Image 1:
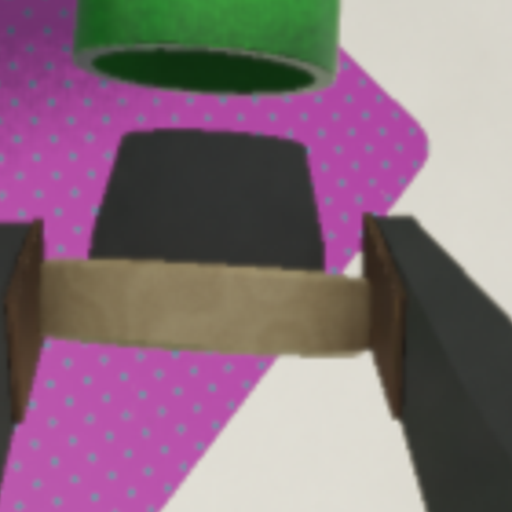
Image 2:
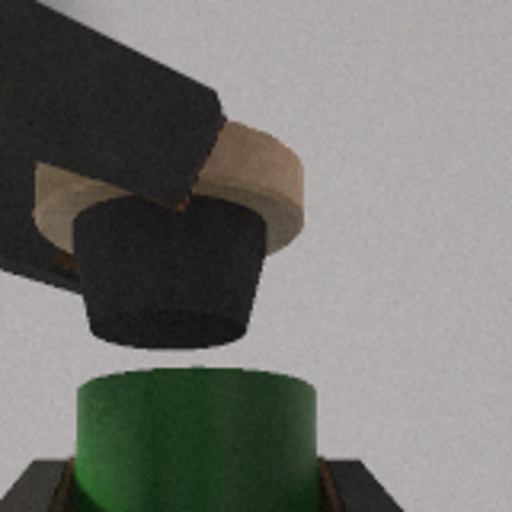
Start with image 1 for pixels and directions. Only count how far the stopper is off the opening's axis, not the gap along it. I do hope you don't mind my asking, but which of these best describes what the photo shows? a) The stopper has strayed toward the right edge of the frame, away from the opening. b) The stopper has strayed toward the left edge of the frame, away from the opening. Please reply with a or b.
a
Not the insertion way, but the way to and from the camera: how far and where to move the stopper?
4.8 mm farther from the camera
